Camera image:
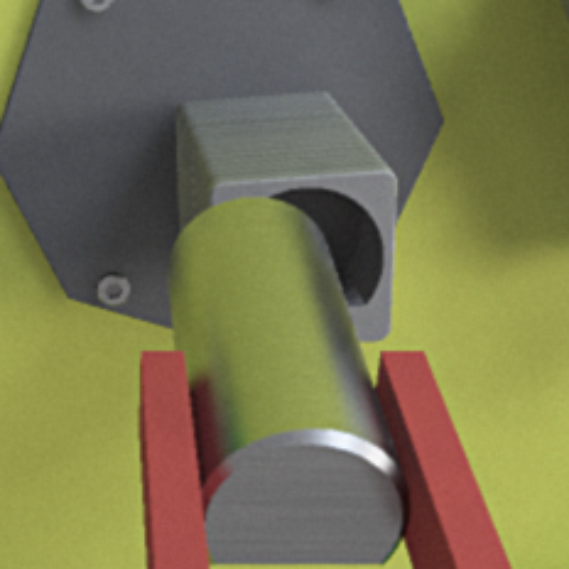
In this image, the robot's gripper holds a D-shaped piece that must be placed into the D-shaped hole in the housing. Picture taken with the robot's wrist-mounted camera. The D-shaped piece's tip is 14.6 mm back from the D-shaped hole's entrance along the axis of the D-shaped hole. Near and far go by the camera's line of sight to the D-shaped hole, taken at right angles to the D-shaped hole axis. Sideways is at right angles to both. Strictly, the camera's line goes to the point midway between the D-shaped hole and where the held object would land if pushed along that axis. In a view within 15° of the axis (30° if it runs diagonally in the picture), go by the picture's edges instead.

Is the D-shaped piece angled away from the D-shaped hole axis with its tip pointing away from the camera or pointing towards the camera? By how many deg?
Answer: 4° towards

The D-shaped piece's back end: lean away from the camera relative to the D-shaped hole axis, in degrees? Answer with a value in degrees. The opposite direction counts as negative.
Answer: 4

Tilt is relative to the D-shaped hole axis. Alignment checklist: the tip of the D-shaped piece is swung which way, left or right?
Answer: right

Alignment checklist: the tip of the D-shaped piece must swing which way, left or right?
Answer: left

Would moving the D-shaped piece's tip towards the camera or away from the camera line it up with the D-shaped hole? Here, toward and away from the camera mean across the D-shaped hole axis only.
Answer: away

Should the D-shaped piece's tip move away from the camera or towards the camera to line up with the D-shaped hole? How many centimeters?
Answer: 1.0 cm away

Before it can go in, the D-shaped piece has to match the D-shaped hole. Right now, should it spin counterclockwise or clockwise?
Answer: counterclockwise

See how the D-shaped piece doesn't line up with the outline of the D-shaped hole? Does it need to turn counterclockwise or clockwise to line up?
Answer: counterclockwise

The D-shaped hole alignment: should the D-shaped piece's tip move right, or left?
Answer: right

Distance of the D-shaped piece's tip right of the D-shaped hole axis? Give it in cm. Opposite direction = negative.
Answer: -0.8
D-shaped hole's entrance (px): (303, 265)
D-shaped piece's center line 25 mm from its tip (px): (266, 353)
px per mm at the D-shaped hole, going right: 6.1
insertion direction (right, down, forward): [-0.05, -0.45, 0.89]
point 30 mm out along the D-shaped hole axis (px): (343, 342)
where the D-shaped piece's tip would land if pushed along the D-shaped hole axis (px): (233, 234)
